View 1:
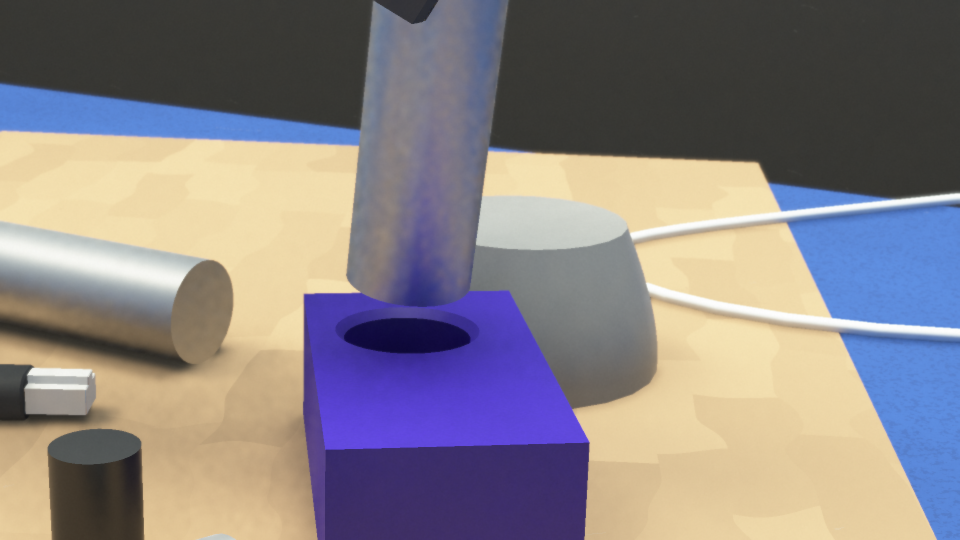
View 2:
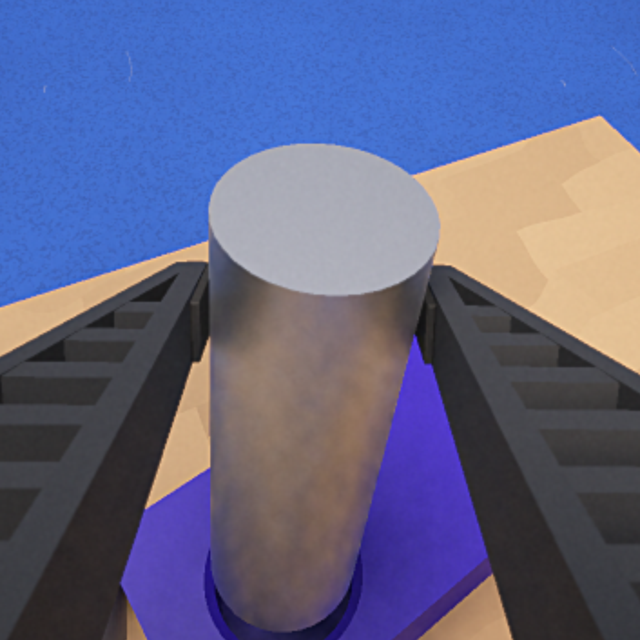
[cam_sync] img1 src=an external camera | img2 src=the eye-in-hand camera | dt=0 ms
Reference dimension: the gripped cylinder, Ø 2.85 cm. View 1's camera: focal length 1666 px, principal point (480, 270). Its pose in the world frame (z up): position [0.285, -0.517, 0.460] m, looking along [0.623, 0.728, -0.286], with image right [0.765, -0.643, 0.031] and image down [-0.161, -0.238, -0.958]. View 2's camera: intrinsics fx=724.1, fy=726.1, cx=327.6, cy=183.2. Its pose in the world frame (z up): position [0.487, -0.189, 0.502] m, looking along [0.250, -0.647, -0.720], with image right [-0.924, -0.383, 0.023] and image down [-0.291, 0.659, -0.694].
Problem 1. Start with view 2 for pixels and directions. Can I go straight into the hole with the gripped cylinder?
No. Swing the gripped cylinder's back end 5 degrees left and 8 degrees closer to the camera, pivoting on its tip. Then push it straight in.
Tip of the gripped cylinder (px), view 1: (408, 279)
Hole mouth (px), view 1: (407, 329)
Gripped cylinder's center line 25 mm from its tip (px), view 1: (420, 177)
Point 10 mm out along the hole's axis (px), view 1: (408, 288)
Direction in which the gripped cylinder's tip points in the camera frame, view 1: [-0.12, 0.91, 0.41]
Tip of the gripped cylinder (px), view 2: (283, 552)
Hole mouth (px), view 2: (283, 572)
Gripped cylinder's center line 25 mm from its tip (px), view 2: (291, 485)
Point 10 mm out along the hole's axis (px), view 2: (282, 556)
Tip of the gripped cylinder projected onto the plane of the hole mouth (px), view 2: (284, 571)
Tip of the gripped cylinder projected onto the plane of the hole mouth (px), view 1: (407, 329)
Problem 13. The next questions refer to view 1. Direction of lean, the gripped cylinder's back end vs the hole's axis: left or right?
Right
